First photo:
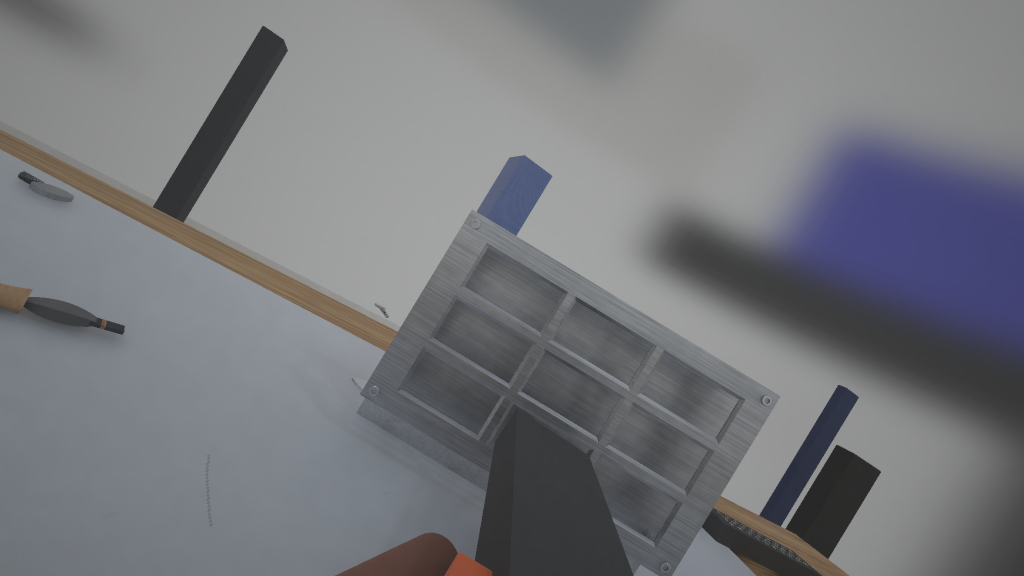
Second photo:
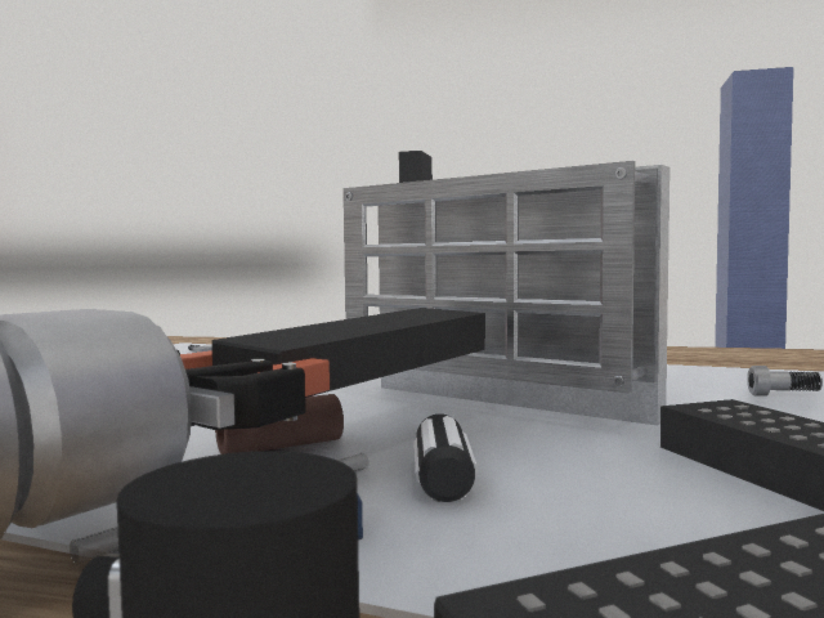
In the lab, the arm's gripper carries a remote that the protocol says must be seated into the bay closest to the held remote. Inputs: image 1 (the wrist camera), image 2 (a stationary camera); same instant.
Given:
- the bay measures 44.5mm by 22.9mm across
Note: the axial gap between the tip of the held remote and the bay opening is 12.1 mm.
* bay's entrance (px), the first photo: (539, 447)
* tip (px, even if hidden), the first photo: (541, 447)
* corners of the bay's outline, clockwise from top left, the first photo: (513, 404), (589, 450), (565, 489), (489, 443)
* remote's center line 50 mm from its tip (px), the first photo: (546, 492)
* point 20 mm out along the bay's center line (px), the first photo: (542, 460)
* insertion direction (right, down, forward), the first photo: [0.00, 0.00, 1.00]
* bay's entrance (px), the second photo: (468, 331)
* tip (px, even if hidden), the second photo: (453, 327)
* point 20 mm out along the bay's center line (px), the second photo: (447, 335)
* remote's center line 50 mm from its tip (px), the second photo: (394, 339)
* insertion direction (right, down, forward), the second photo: [0.60, -0.07, 0.80]
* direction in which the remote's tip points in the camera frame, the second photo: [0.61, -0.09, 0.79]
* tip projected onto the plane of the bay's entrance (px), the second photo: (465, 325)
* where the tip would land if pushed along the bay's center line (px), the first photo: (540, 439)
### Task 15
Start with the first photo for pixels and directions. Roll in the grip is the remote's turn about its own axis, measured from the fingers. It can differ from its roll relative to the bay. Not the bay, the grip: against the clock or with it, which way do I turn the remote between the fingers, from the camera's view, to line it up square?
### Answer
against
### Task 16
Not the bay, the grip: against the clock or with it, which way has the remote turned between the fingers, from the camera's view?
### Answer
with
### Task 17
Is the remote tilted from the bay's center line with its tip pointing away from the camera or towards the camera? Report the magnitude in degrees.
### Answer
towards, 1°
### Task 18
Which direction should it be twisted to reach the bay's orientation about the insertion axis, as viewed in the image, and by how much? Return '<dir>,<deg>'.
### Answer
counterclockwise,2
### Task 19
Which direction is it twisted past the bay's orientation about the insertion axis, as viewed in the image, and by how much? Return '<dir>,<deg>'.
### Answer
clockwise,2
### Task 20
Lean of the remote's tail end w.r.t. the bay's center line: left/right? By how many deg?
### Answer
left, 1°
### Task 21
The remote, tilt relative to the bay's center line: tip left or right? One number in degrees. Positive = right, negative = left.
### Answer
1
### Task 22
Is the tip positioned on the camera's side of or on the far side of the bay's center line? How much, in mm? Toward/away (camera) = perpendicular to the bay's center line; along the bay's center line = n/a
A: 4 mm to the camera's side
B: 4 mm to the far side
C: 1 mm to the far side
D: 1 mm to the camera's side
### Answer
A
